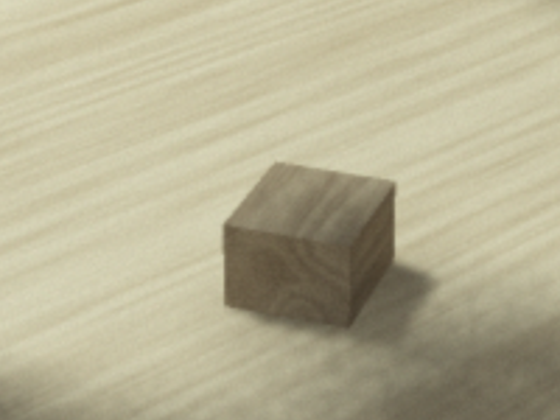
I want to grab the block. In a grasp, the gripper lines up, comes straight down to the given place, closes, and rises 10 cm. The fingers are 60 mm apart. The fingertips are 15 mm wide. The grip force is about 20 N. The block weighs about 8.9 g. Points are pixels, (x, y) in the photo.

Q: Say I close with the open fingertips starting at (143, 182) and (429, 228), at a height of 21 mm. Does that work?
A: No.
